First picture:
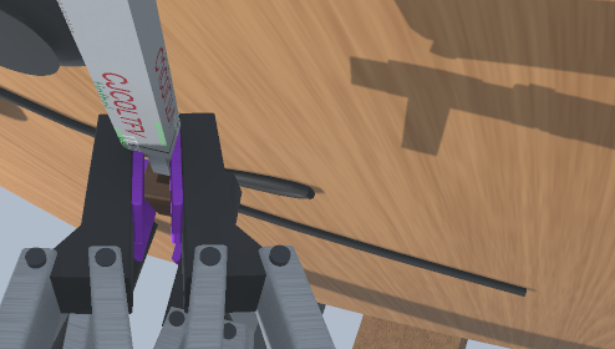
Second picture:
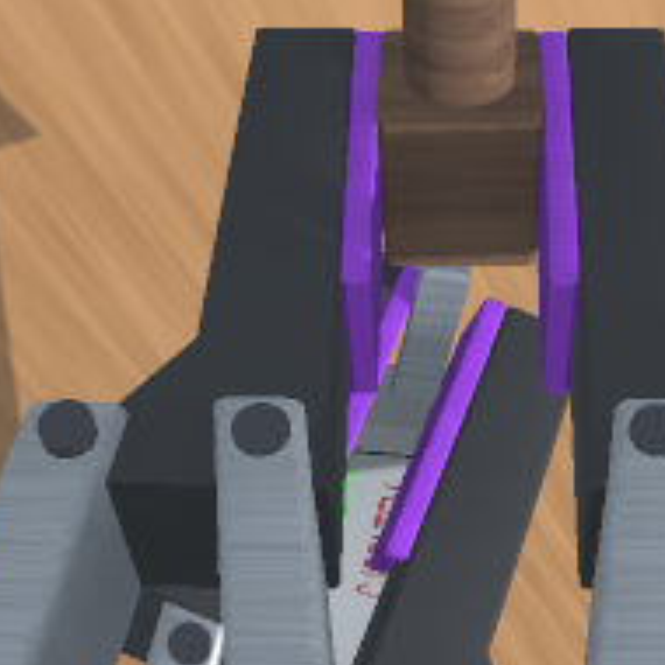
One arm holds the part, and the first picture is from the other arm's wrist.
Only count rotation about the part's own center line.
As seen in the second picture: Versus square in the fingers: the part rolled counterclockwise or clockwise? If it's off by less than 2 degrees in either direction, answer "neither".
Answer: neither
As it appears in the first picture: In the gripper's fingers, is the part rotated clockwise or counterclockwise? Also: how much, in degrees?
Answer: 0.0 degrees
